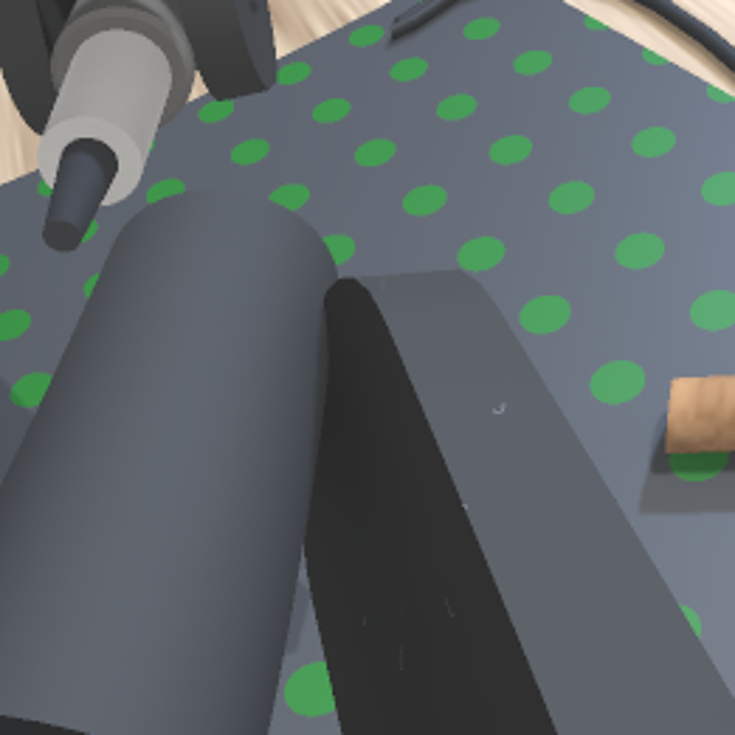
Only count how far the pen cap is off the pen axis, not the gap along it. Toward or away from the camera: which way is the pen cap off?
Toward the camera

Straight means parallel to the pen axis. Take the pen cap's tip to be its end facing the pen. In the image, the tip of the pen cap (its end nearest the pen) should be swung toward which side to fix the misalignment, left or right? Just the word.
left

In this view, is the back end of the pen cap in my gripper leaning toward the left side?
Yes

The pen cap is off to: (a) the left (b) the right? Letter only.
b

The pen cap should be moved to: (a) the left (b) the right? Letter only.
a
